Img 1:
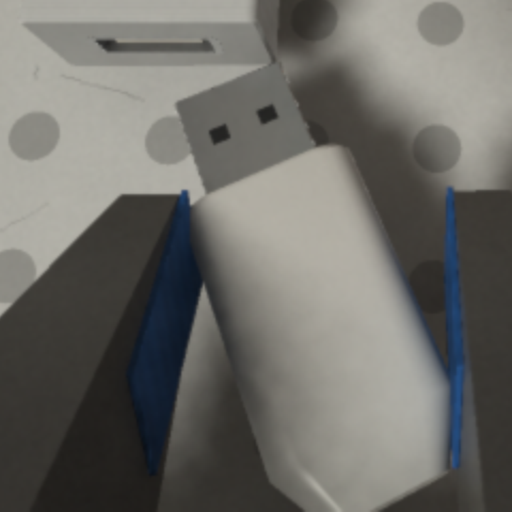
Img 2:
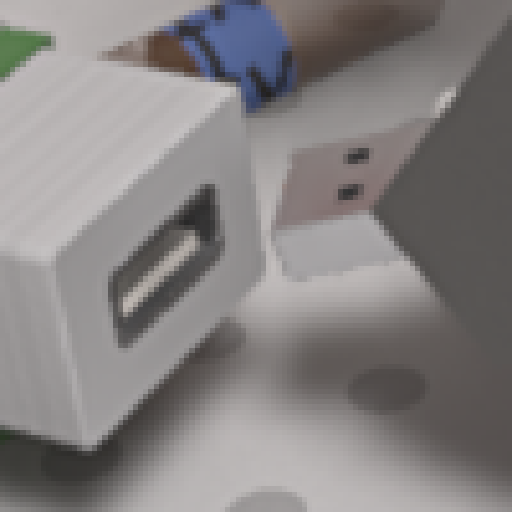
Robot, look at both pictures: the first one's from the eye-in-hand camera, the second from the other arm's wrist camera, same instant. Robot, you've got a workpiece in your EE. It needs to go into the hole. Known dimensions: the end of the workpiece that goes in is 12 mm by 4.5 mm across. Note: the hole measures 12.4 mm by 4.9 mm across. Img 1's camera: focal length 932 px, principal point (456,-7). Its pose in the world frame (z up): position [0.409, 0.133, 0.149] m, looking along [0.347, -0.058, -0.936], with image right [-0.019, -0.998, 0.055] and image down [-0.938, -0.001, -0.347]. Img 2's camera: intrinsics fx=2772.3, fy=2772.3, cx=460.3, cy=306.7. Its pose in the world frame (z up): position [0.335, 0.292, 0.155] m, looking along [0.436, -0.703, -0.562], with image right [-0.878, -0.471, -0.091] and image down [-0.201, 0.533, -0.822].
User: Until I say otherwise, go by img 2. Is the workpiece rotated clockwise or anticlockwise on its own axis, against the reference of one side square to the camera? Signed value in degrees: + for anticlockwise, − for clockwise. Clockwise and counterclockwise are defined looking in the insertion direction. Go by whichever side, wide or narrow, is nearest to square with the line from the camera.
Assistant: +28
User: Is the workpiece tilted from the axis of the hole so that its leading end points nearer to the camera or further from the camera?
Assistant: Nearer
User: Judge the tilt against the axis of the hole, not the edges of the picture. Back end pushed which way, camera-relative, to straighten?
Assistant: Toward the camera.
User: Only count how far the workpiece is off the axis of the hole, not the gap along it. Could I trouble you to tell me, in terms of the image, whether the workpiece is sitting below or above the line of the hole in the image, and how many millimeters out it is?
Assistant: Above, 5 mm
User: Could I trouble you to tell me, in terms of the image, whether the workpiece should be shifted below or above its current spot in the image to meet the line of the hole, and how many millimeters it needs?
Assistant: Below, 5 mm
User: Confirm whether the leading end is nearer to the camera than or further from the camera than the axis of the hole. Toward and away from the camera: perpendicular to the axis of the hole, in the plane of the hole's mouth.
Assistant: Further
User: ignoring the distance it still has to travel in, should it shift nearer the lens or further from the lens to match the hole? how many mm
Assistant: nearer the lens, 7 mm
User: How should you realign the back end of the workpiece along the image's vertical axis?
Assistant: Tilt it down
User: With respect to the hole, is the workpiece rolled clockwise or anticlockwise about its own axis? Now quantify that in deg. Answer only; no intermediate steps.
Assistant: 0°
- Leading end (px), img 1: (230,89)
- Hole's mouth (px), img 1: (156,45)
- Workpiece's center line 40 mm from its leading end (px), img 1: (371,451)
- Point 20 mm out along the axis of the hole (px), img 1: (139,228)
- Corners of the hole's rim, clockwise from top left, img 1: (93,39), (208,38), (216,51), (106,52)
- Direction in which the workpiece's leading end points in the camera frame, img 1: [-0.43, -0.77, 0.47]
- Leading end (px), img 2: (289,216)
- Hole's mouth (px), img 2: (167,265)
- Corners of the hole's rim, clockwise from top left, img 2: (113,282), (208,193), (217,248), (124,339)
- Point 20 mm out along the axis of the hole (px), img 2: (409,321)
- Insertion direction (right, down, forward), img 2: [-0.88, -0.20, 0.44]
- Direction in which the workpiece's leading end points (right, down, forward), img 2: [-0.96, 0.20, 0.21]
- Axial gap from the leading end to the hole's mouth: 5 mm
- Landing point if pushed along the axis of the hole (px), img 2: (230,203)
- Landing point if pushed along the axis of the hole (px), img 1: (233,45)
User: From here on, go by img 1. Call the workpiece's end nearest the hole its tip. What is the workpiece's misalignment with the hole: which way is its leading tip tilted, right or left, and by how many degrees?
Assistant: Left, 21 degrees
